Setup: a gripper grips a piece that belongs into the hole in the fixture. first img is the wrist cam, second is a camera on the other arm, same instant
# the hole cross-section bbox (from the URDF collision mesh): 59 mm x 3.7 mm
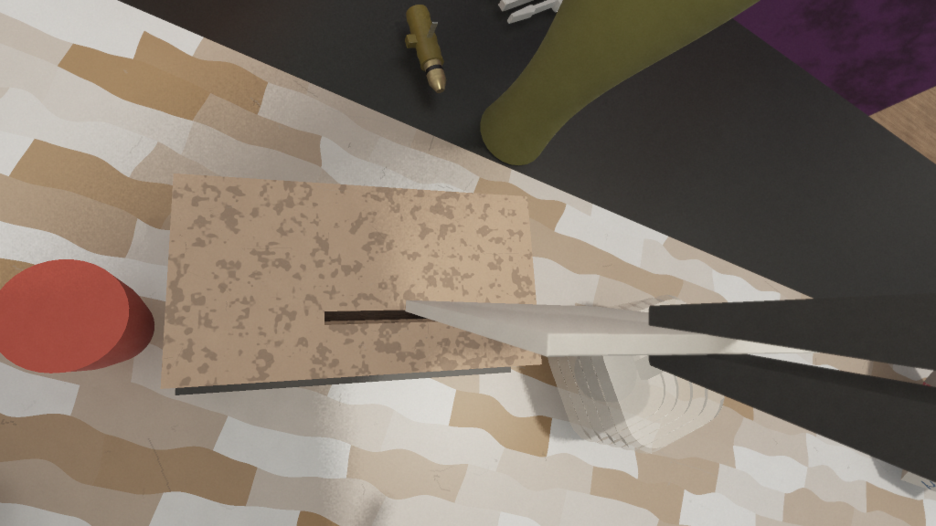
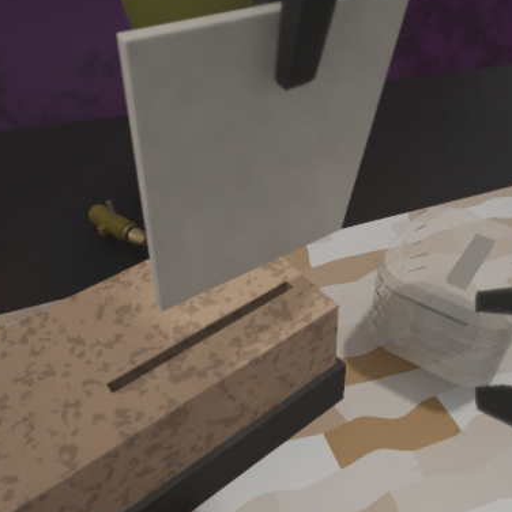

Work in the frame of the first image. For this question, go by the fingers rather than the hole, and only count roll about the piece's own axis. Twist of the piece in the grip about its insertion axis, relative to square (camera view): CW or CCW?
CW

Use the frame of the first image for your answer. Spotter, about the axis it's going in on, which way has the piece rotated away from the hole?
Clockwise

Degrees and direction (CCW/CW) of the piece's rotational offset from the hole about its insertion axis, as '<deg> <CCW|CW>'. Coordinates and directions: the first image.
2 CW

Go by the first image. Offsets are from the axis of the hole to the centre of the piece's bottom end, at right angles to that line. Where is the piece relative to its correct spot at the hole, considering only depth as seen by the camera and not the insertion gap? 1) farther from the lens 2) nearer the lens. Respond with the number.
1

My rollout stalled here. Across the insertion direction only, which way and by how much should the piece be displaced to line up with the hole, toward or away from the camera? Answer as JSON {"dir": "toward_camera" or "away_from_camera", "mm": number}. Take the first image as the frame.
{"dir": "toward_camera", "mm": 17}
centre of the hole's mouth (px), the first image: (429, 315)
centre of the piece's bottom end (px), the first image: (508, 308)
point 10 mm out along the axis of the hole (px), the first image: (439, 311)
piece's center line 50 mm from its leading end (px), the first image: (632, 329)
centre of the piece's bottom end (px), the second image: (256, 264)
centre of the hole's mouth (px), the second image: (207, 331)
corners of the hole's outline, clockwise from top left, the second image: (106, 384), (286, 280), (293, 287), (112, 393)
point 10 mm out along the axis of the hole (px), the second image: (202, 307)
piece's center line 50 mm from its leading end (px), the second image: (274, 104)
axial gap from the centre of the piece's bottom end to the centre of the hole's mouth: 15 mm
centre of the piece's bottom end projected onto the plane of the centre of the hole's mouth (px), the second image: (260, 301)
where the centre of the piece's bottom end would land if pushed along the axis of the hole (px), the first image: (488, 314)

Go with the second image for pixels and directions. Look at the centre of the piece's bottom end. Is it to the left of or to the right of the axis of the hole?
right

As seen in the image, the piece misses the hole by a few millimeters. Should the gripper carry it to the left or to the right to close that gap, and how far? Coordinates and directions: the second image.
To the left, 16 mm

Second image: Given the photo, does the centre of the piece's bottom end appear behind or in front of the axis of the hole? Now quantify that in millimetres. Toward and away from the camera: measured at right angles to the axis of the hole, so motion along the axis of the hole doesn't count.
behind, 8 mm

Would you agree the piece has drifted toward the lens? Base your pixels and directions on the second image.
No
